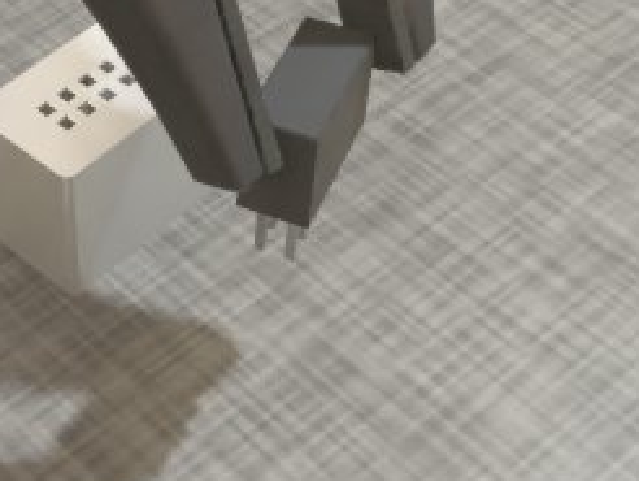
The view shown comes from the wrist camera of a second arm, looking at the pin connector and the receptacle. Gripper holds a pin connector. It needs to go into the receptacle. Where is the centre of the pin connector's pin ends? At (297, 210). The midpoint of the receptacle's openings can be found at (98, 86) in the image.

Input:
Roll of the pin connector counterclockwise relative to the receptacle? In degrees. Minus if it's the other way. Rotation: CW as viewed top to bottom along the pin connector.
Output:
19.6
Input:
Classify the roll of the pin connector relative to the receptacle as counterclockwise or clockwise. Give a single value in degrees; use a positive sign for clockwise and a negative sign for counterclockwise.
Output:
-19.6
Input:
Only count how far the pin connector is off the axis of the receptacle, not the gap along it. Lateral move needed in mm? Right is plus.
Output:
-23.4 mm
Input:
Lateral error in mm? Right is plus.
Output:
23.4 mm
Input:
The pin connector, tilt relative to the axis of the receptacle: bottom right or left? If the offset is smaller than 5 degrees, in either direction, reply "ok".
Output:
ok
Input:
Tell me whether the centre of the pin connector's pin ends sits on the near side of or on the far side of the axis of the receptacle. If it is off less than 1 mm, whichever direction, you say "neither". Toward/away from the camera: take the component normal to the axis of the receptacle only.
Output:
Near side
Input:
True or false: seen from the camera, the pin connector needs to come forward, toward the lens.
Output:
False
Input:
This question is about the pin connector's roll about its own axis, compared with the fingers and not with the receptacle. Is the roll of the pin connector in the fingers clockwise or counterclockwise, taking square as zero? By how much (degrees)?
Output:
19.6 degrees counterclockwise
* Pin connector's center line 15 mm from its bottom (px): (307, 111)
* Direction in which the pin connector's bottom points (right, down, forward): [0.05, 0.76, 0.65]
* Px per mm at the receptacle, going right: 8.1
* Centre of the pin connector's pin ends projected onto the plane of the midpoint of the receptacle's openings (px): (297, 212)
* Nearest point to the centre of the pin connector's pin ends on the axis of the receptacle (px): (97, 84)
